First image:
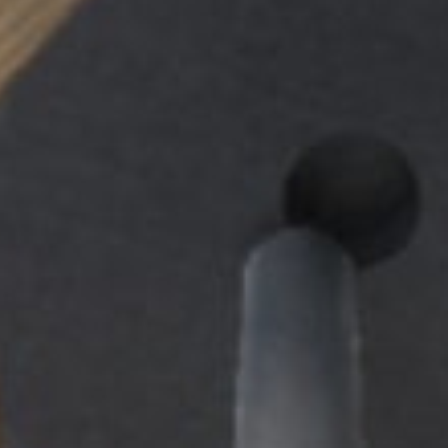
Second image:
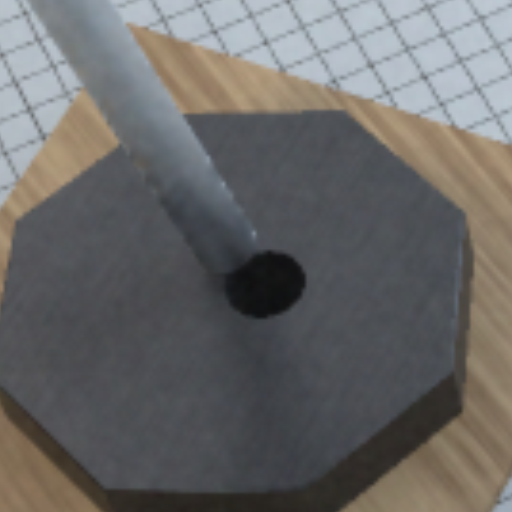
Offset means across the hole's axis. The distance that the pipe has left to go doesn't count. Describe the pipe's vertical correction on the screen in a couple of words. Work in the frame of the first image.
Move it up
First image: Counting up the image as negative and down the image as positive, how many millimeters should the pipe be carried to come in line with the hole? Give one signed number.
-8 mm
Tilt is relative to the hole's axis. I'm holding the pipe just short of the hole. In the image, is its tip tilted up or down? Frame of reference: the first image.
Up
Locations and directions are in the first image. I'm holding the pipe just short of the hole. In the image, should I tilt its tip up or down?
Down
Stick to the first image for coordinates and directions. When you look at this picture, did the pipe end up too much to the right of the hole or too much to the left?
left
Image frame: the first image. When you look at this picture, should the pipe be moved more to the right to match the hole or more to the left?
right
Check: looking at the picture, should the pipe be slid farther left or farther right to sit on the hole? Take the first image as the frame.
Farther right
